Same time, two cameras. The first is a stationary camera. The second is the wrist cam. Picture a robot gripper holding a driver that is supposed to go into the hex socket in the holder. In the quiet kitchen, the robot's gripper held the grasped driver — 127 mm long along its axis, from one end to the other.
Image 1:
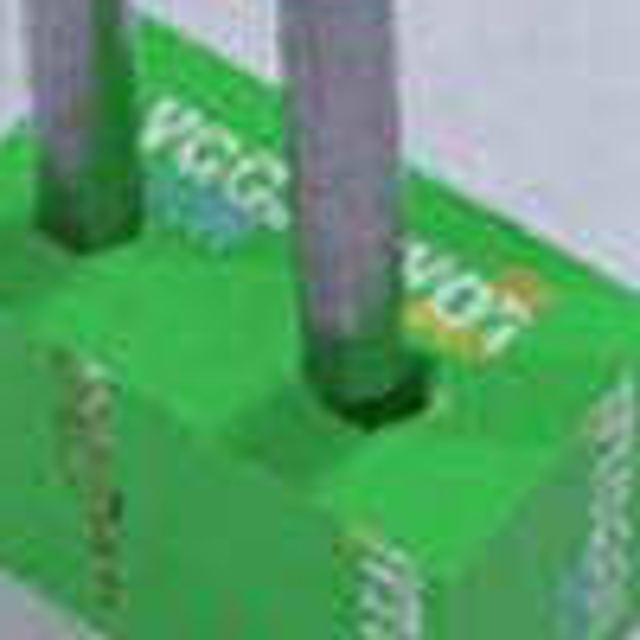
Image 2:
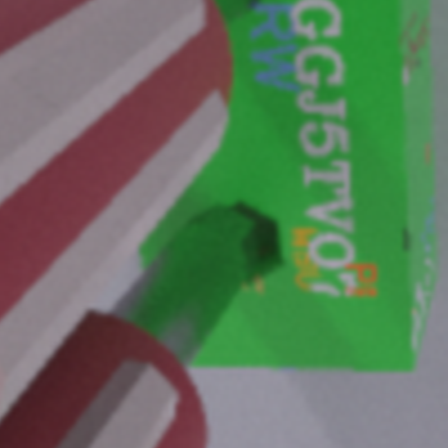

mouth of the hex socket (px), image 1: [377, 380]
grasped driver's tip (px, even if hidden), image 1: [354, 364]
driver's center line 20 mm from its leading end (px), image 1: [347, 206]
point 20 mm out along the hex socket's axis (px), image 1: [376, 222]
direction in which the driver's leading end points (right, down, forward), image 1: [0.03, 0.78, 0.62]
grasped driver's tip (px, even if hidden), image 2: [224, 239]
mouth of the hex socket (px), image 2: [242, 242]
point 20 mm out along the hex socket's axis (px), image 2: [209, 297]
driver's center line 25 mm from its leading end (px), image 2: [174, 306]
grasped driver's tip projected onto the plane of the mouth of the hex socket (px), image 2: [229, 233]
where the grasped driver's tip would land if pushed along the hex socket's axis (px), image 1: [355, 385]
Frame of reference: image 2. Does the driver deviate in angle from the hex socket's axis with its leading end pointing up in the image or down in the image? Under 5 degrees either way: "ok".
ok
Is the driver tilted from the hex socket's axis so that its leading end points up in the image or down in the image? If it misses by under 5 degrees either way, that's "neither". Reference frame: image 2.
neither
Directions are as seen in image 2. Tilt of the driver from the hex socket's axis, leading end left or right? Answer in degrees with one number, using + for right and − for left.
1
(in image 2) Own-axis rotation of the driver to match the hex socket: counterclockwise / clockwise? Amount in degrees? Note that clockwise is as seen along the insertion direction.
0 degrees
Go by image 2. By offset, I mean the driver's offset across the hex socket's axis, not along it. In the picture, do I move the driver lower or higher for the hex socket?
Move it lower in the picture.
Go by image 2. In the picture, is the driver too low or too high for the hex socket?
It's too high in the picture.
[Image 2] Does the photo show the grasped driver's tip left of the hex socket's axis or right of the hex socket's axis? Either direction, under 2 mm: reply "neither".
neither
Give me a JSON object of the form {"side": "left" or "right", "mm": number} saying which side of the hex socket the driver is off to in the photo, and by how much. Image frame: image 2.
{"side": "left", "mm": 1.5}
